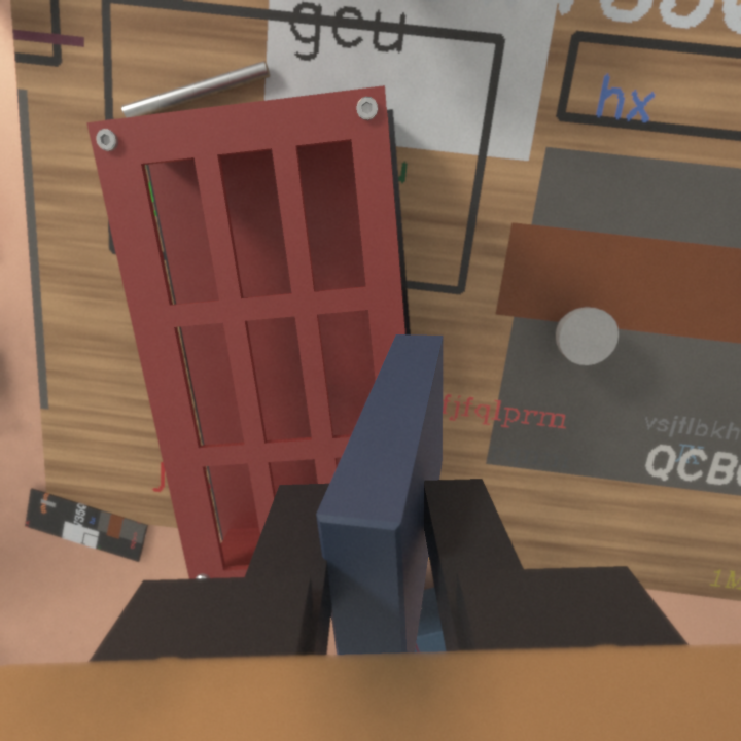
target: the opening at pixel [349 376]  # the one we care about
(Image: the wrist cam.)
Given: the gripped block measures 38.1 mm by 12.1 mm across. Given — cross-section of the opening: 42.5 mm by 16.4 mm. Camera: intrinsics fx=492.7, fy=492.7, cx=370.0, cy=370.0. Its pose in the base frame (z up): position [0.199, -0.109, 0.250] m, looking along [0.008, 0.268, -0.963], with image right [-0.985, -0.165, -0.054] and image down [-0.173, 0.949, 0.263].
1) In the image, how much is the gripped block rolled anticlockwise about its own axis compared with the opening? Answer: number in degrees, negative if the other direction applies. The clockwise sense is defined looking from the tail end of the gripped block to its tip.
-3

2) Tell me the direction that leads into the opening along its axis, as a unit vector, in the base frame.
[0.00, 0.00, -1.00]

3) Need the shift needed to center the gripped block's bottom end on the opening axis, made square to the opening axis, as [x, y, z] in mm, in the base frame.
[21.5, 4.8, 0.0]

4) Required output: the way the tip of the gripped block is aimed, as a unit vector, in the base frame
[-0.13, -0.22, -0.97]

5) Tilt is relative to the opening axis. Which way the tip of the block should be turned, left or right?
It should be turned to the left.

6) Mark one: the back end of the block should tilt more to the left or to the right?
right

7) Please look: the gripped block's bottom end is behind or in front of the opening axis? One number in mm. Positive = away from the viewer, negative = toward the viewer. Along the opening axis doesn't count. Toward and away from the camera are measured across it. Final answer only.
-3.2

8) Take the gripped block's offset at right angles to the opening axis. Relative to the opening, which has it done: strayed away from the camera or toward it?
toward

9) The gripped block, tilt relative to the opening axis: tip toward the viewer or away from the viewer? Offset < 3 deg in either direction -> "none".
Toward

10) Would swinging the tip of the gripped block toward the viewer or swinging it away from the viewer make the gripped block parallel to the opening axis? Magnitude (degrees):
12 deg away

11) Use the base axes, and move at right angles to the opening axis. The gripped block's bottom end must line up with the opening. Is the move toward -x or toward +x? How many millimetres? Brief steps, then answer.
Move to the right ≈ -21.8 mm, along [-1.00, -0.07, 0.00]
Move away from the viewer ≈ 3.2 mm, along [-0.07, 1.00, 0.00]
x: -21.8 × -1.0 + 3.2 × -0.07 = 21.6 mm
Final answer: 21.6 mm +x

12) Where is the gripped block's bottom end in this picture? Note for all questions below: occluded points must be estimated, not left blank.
(420,398)

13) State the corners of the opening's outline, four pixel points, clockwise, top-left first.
(316,314), (368,309), (380,435), (332,438)

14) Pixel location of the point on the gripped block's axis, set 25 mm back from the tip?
(407,451)

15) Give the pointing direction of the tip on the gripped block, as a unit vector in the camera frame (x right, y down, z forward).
[0.21, -0.44, 0.87]

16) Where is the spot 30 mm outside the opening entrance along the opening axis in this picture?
(339,407)

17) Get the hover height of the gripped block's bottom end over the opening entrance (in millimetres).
24.8

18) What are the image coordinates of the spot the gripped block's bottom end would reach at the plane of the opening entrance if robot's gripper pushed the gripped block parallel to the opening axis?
(417,374)

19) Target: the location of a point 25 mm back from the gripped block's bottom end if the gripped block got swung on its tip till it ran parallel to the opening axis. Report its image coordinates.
(425,433)
